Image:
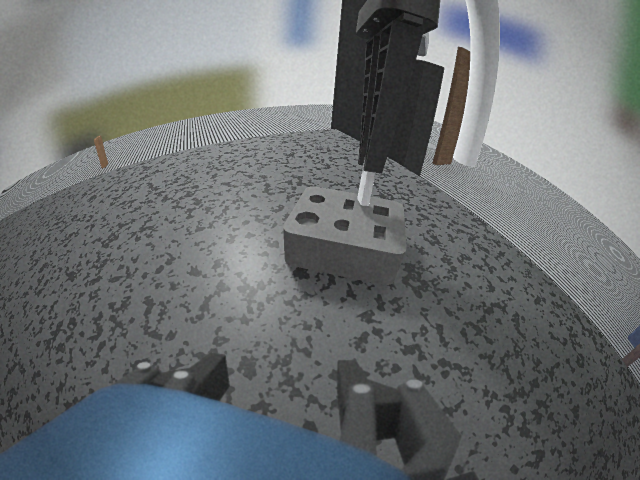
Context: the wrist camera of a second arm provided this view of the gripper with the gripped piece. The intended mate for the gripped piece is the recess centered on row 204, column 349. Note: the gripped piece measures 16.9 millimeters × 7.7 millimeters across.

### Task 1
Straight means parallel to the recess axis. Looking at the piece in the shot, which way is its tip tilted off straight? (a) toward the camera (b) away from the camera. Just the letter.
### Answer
a
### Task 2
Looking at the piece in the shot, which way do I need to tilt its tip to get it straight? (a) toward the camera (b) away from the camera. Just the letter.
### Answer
b
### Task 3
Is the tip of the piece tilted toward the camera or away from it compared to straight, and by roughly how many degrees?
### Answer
Toward the camera, 10°
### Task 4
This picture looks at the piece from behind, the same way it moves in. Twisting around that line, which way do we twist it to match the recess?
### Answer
Clockwise.
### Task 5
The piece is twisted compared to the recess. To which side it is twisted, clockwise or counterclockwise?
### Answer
Counterclockwise
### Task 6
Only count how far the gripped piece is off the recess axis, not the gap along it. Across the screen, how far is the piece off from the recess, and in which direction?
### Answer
13 mm to the right
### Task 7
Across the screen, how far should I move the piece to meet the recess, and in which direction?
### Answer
13 mm to the left
